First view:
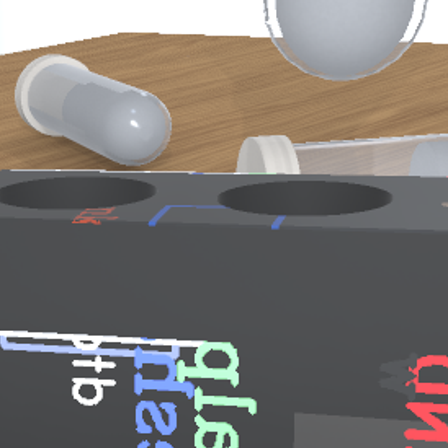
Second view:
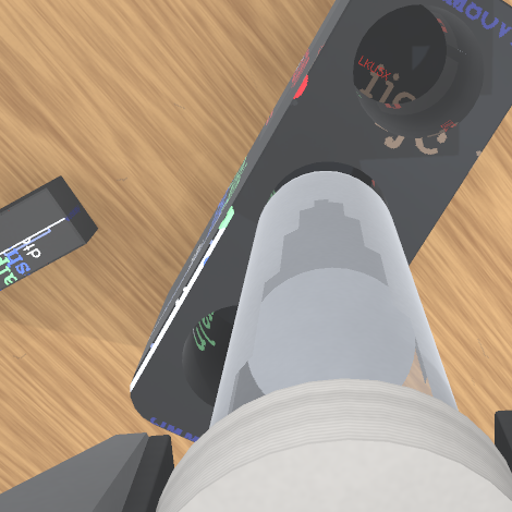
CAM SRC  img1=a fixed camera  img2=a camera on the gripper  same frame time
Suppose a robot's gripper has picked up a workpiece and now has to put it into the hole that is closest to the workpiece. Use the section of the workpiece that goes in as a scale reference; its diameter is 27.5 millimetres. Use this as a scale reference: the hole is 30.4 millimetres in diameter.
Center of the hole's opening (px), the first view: (303, 197)
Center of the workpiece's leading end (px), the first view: (340, 78)
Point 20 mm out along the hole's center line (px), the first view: (306, 83)
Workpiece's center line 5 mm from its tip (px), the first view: (342, 49)
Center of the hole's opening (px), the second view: (327, 223)
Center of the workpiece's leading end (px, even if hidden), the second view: (325, 221)
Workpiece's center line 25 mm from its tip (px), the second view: (327, 259)
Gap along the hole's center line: 20.1 mm
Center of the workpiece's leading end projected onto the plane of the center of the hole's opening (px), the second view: (322, 196)
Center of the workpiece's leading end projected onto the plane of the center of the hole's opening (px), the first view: (337, 193)

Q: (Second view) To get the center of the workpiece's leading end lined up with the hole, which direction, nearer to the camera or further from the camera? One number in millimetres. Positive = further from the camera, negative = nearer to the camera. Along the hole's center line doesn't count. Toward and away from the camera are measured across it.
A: +6.8

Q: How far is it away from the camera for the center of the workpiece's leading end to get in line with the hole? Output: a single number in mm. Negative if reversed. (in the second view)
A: +6.8

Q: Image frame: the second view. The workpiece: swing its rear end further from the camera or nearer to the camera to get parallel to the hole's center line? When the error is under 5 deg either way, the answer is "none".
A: none

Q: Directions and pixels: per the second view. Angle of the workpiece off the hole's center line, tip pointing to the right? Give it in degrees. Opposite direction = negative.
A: +1

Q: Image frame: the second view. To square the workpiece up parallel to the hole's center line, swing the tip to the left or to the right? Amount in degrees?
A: Left, 1 deg
